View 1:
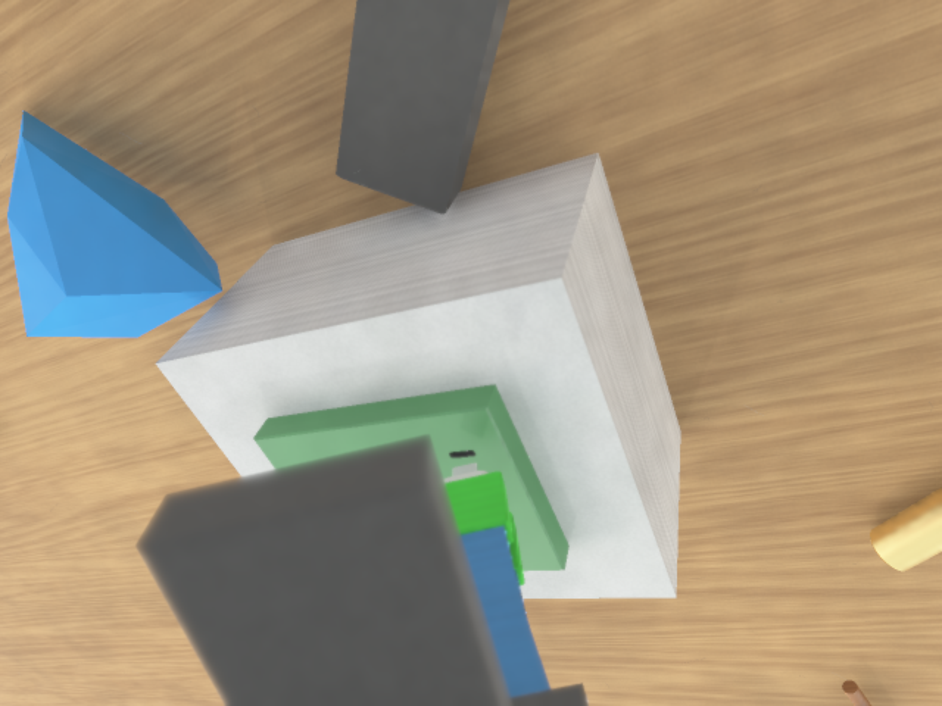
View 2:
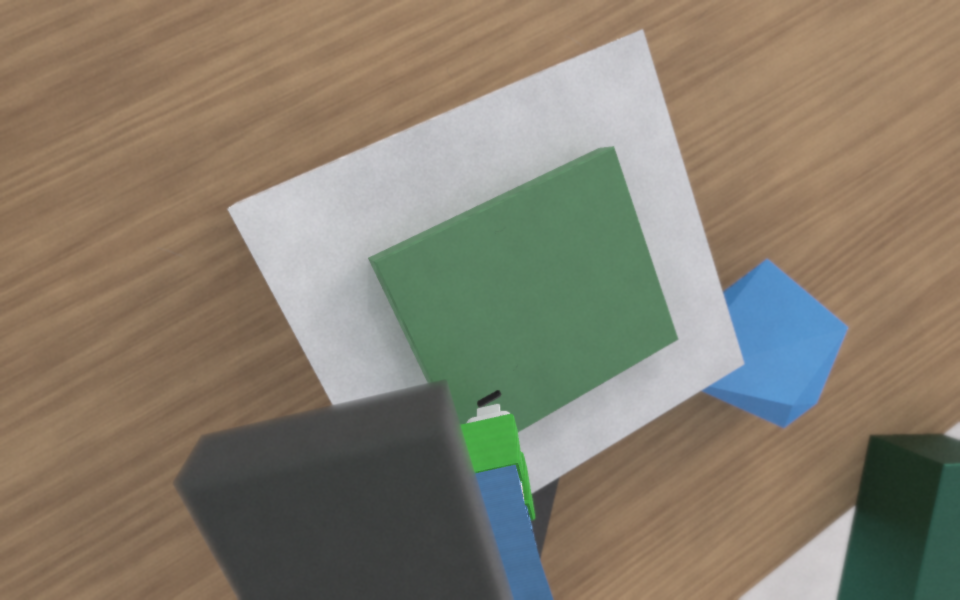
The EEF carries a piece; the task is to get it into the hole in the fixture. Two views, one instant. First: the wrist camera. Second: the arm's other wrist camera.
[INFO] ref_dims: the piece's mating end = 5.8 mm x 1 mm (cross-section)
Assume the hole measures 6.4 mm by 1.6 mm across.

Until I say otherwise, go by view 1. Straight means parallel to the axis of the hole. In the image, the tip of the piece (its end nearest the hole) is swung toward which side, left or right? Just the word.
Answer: left

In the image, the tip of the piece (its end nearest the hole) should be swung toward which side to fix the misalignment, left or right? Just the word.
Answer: right

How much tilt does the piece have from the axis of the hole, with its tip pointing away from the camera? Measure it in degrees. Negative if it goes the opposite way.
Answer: +18

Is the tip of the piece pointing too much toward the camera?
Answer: No

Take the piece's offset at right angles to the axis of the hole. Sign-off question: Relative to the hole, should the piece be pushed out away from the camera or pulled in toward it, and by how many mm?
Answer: Out away from the camera, 1.1 mm

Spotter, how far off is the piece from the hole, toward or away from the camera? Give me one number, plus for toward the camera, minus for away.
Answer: +1.1 mm
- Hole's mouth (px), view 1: (462, 454)
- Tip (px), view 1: (464, 466)
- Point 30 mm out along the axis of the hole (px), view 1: (423, 558)
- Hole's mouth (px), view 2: (489, 398)
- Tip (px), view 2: (488, 407)
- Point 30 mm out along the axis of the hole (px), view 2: (537, 442)
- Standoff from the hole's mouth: 4.3 mm
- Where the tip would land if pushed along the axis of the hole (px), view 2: (482, 402)
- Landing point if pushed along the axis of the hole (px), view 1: (469, 453)
